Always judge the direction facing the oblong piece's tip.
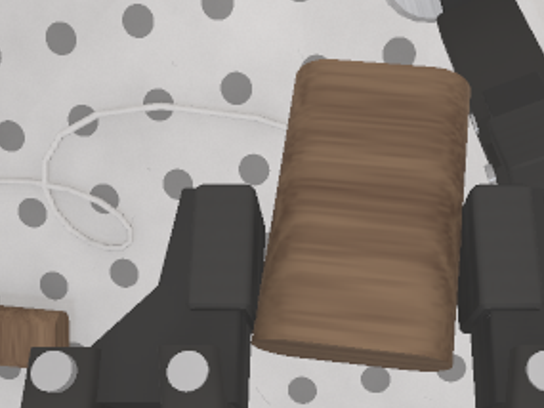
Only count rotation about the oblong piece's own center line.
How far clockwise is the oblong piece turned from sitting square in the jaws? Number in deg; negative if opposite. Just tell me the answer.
3
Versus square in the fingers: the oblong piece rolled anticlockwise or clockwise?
Clockwise
